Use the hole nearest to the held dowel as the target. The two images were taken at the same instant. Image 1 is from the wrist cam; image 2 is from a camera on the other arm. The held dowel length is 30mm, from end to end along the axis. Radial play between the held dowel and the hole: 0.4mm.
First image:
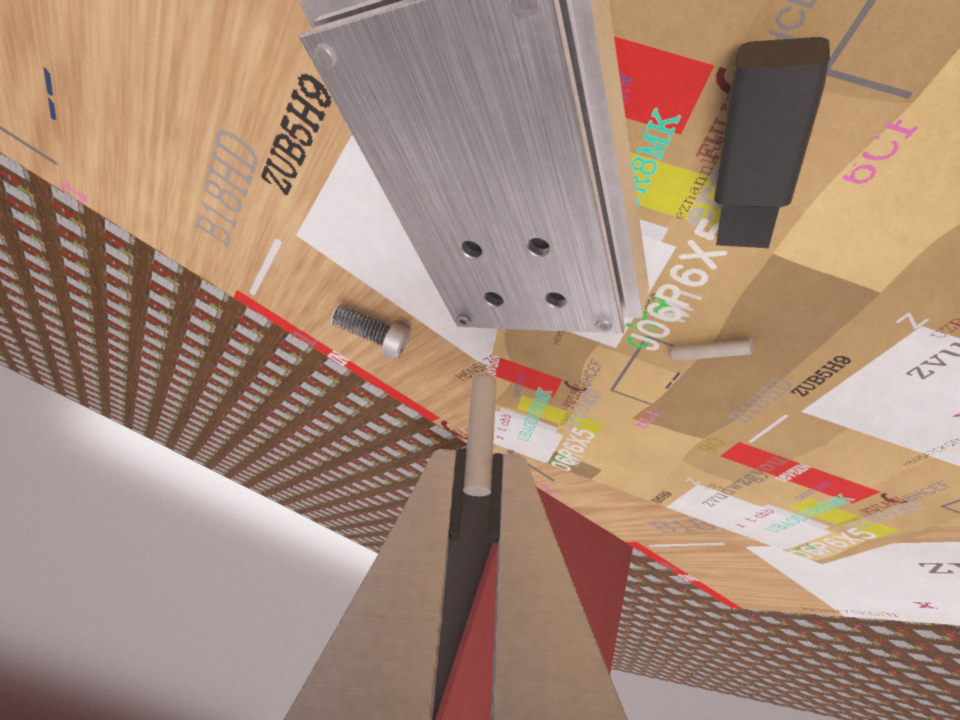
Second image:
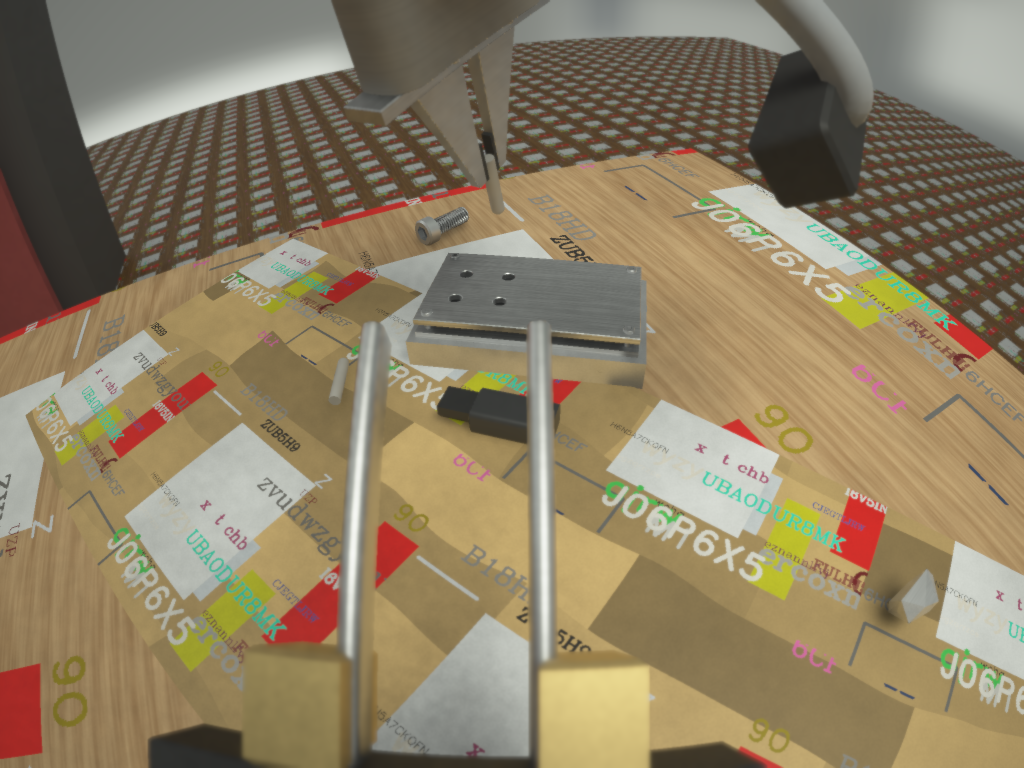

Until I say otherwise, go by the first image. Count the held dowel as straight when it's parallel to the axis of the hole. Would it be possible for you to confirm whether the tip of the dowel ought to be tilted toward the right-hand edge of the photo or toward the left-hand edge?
It ought to be tilted toward the right-hand edge.

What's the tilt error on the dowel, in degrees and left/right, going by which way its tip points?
15° left

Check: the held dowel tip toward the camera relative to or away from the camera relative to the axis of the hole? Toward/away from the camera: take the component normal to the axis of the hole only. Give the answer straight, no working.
toward

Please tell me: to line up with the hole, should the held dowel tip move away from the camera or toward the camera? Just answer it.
away

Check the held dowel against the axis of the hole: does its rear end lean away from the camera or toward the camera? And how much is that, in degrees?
toward, 5 degrees

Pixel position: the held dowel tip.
(485, 374)

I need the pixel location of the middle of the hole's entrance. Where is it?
(538, 247)

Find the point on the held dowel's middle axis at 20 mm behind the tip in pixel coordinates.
(480, 447)

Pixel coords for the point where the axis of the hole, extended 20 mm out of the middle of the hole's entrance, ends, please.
(519, 295)

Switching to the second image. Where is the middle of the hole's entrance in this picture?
(499, 301)

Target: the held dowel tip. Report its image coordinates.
(498, 212)

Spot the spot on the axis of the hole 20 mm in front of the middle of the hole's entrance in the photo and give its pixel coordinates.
(497, 266)

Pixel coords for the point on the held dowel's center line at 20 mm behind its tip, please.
(491, 177)

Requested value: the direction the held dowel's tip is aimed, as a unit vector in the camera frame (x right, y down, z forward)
[0.14, 0.54, 0.83]

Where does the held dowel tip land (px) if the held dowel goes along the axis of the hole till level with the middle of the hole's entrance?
(503, 302)

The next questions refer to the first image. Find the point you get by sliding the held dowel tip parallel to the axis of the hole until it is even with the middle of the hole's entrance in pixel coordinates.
(538, 242)

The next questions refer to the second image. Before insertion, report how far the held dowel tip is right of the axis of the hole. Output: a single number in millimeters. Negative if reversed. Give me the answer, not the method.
1.8

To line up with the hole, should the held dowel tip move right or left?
left
